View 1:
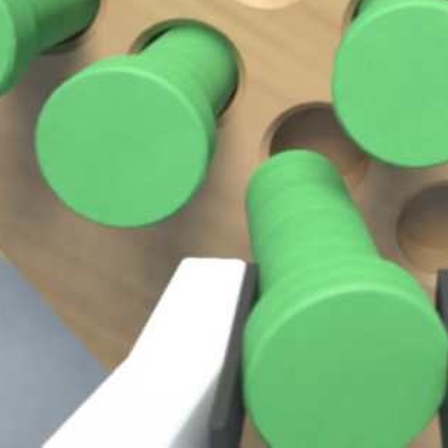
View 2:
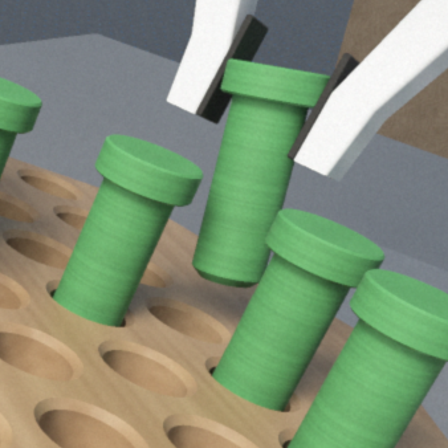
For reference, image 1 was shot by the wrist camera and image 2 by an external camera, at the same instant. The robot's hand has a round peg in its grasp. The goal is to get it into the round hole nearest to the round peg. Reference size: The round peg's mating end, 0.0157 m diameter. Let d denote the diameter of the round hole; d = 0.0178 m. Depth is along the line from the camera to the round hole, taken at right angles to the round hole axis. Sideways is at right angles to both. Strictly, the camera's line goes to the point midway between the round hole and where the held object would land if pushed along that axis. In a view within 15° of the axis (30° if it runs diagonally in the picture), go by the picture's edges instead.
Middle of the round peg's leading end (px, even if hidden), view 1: [294, 192]
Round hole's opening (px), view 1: [319, 158]
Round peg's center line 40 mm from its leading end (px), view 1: [339, 340]
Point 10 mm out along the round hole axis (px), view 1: [315, 180]
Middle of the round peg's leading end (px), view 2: [225, 279]
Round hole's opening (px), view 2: [188, 319]
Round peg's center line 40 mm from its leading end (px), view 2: [270, 101]
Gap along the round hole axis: 12.1 mm
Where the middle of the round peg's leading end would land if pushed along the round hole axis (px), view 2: [202, 326]
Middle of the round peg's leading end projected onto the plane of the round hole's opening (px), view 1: [300, 165]
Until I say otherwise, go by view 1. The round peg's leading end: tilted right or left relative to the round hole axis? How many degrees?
Left, 12°
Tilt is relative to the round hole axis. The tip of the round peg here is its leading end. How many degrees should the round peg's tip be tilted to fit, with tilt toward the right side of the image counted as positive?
12°
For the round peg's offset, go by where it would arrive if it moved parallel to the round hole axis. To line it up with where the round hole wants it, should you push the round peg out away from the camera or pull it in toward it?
Pull in
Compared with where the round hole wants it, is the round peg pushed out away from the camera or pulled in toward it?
Pushed out
